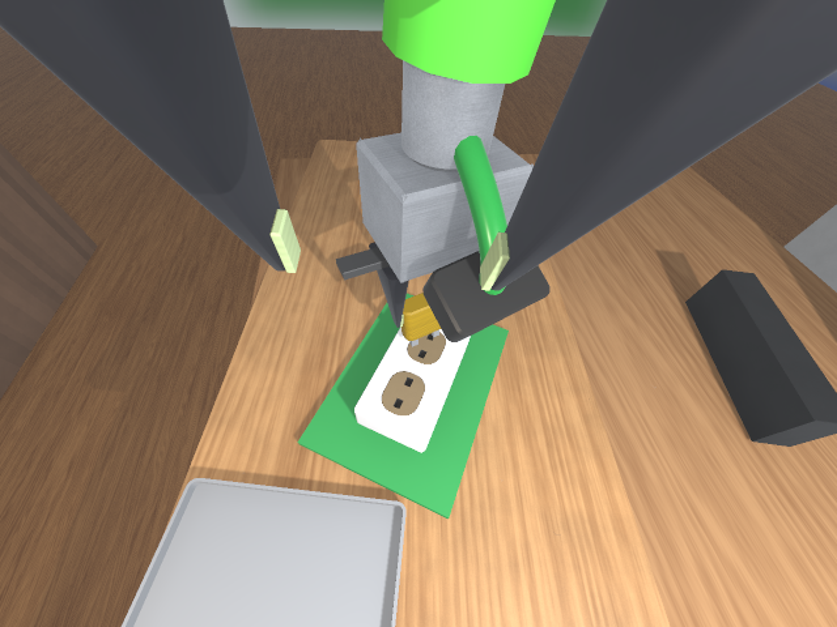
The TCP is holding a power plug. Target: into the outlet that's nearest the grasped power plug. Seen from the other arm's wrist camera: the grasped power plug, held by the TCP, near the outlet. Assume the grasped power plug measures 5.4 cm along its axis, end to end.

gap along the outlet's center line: 14.8 mm

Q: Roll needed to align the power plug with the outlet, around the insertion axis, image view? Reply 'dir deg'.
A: ccw 40

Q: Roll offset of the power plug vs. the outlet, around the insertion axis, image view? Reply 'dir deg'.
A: cw 40
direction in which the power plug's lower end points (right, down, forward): [0.05, 0.63, 0.78]

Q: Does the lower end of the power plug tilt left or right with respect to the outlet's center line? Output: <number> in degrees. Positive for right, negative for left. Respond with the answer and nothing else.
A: +6
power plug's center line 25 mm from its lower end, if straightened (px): [427, 323]
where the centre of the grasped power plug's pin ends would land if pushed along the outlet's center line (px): [423, 348]
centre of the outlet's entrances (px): [426, 345]
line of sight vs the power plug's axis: 36 degrees

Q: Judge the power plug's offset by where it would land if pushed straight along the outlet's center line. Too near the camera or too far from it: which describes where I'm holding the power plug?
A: Too near the camera.

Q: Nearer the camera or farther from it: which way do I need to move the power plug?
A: Farther from it.
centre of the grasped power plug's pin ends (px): [425, 339]
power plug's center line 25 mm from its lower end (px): [424, 322]

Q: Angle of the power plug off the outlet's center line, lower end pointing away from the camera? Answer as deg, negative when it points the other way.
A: -2
